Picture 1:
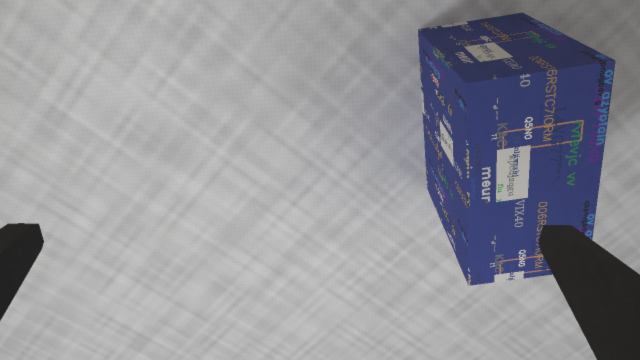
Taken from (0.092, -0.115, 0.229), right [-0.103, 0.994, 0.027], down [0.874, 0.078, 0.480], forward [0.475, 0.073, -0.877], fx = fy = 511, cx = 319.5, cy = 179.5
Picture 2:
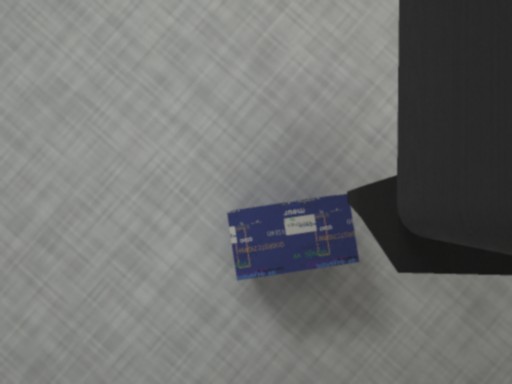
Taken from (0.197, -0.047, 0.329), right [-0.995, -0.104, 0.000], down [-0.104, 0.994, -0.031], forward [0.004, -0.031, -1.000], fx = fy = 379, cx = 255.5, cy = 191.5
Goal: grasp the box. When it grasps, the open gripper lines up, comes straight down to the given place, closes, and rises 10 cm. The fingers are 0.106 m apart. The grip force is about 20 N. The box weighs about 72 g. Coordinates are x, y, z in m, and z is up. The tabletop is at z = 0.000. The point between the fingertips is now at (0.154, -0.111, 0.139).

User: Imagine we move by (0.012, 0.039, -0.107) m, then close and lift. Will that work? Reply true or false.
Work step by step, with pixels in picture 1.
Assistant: Open fingertips: (261, 114) and (516, 117)
Their height above the table: 0.031 m
Way in: a finger hits the box at (565, 159).
Answer: false
